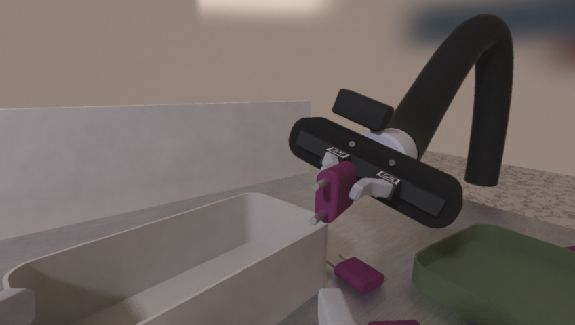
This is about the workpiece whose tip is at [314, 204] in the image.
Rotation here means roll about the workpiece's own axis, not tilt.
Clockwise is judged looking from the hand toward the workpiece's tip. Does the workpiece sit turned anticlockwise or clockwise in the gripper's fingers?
clockwise

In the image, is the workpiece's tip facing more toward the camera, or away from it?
toward

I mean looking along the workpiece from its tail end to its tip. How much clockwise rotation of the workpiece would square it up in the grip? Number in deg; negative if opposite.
-19
